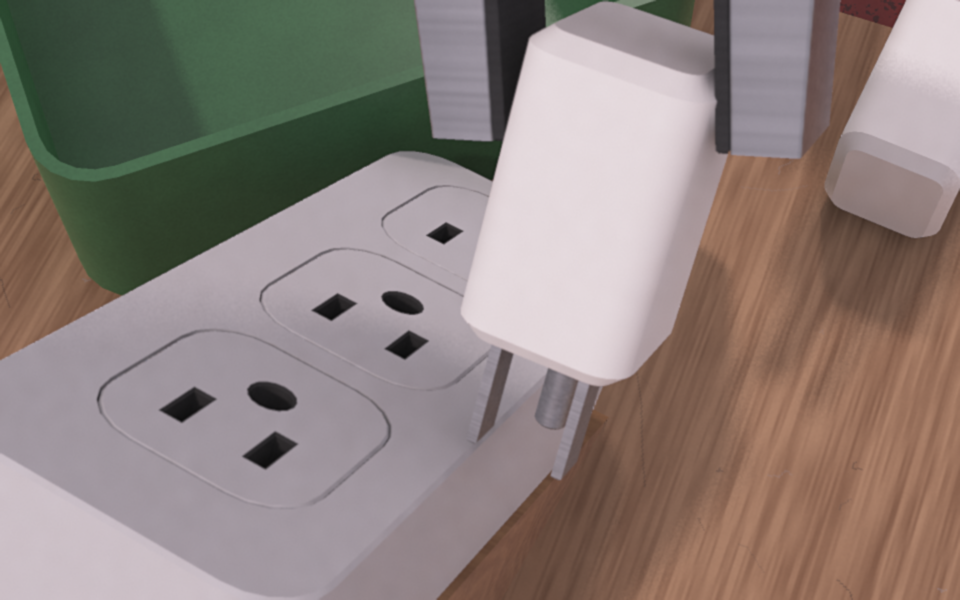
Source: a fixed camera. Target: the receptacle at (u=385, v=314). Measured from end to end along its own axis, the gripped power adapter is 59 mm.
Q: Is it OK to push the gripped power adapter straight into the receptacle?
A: No. Tilt the gripped power adapter's rear end 5.1 degrees right, pivoting on its tip. Shift the gripped power adapter 26.5 mm left and 22.8 mm farther from the camera. Then slide it straight in.
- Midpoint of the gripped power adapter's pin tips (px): (534, 438)
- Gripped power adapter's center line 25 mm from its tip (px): (580, 279)
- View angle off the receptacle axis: 62.2 degrees
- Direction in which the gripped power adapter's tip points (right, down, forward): [-0.23, 0.88, 0.42]
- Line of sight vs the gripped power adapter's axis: 61.3 degrees
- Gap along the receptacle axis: 1.9 mm
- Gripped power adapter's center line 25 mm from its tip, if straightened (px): (596, 286)
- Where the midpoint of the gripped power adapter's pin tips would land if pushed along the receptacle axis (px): (530, 449)
